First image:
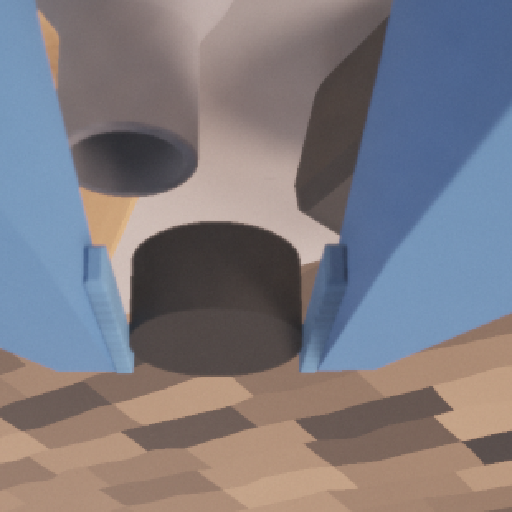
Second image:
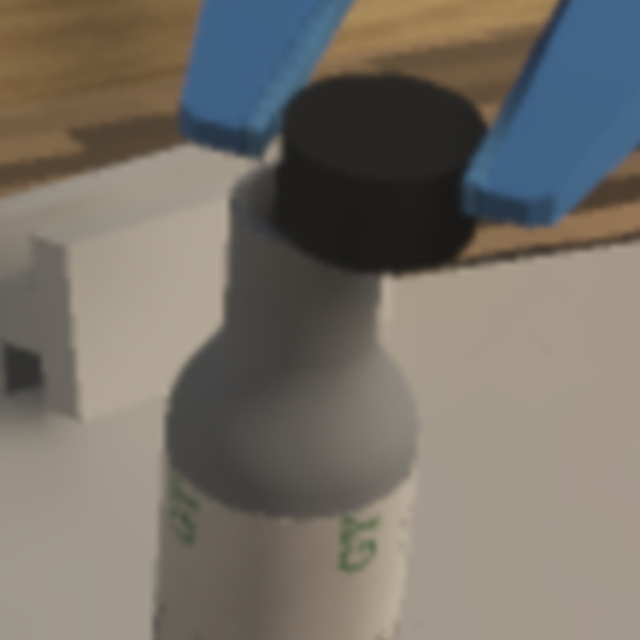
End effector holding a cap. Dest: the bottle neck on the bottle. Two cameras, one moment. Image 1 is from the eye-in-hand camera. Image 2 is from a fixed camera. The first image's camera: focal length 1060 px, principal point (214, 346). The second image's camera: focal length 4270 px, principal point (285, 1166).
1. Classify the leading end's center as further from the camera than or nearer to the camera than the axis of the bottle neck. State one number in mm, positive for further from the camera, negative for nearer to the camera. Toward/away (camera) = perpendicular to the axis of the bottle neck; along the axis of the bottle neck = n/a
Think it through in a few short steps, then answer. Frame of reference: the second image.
The second image: leading end at (374, 221), bottle neck at (310, 200)
The first image: leading end at (215, 261), bottle neck at (126, 163)
Let g be the gap along the axis, d the offset away from the second image's camera, and s the offset to the right in the second image
s ≈ 6.9 mm
In the second image it looks -1.6 mm out along the axis: 0.83 g + 0.55 d = -1.6
In the first image it looks 11.5 mm out along the axis: 0.86 g - 0.47 d - 0.18 s = 11.5
Solving: g = 7.2 mm, d = -13.8 mm
Final answer: -13.8

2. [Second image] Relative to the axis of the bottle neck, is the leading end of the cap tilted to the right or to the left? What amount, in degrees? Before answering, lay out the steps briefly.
Leading end at (374, 221)
10 mm back along its center line: (383, 135)
If it were straight, that would be at (382, 137)
The difference has a component of 0.6 px to the right
At about 9.93 px/mm, that's 0.6 / 9.93 = 0.1 mm
Its rear end leans asin(0.1 / 10) = 1° that way, so its leading end points to the left
Final answer: left, 1 deg

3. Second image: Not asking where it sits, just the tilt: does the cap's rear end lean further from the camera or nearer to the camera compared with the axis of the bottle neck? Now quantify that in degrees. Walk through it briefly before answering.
If it were straight, the cap would be seen about 56° from end-on
It's seen about 58° from end-on
Its rear end leans 58 - 56 = 2° further from the camera, so its leading end points nearer to the camera
Final answer: further, 2 deg
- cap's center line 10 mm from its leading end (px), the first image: (215, 335)
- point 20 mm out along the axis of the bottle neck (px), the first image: (121, 322)
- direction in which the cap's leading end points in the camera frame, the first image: [0.00, -0.92, 0.39]
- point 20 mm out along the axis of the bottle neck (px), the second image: (323, 35)
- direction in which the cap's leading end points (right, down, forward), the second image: [-0.07, 0.71, 0.70]
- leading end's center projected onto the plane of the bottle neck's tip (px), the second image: (369, 280)
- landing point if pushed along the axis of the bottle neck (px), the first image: (215, 209)
